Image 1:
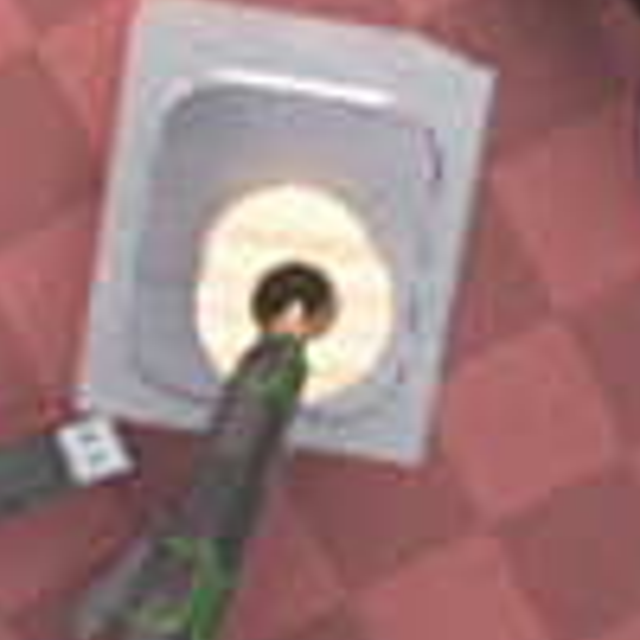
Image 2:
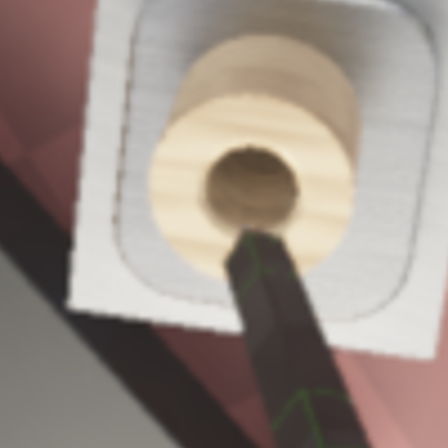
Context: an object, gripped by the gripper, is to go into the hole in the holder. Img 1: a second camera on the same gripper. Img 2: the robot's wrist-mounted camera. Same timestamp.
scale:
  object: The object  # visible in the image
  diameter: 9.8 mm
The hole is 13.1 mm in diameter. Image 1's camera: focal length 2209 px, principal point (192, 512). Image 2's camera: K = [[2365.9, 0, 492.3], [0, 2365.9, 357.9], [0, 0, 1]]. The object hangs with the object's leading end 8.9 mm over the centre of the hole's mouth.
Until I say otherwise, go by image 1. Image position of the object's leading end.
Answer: (297, 308)

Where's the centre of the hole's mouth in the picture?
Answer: (294, 308)

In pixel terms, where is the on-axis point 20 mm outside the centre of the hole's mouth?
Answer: (301, 333)

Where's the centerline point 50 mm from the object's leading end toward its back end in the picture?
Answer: (243, 440)

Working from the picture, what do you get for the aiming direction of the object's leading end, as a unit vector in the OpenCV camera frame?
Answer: [0.17, -0.40, 0.90]

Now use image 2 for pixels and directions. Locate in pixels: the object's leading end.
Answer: (245, 226)

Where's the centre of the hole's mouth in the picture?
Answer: (251, 191)

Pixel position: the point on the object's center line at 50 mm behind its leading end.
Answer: (281, 326)

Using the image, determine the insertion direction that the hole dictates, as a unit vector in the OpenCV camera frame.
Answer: [0.00, -0.43, 0.90]

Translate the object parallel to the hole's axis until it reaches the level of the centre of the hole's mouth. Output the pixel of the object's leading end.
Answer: (251, 201)

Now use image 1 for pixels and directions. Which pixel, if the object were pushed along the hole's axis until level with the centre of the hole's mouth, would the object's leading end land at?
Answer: (294, 297)

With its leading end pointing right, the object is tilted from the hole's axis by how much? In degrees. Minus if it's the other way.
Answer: 10

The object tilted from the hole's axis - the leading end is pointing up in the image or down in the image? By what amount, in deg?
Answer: Up, 9°

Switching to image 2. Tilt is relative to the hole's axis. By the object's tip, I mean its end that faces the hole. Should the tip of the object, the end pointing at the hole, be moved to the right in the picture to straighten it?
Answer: Yes

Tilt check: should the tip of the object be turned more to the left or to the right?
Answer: right
